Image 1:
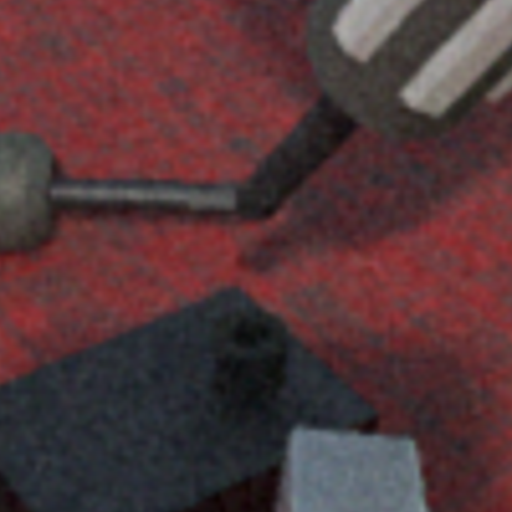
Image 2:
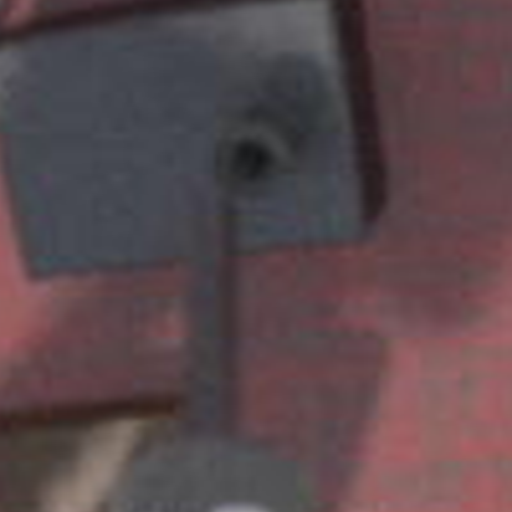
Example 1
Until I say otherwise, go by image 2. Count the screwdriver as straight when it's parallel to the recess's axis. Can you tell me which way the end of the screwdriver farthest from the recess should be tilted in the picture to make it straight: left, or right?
Left
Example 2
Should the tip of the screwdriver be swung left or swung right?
It should be swung right.
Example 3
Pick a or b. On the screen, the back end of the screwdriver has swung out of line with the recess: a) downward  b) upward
a
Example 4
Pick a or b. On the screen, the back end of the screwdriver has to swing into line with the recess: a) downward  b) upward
b
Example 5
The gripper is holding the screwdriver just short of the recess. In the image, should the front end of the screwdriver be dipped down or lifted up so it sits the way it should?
down
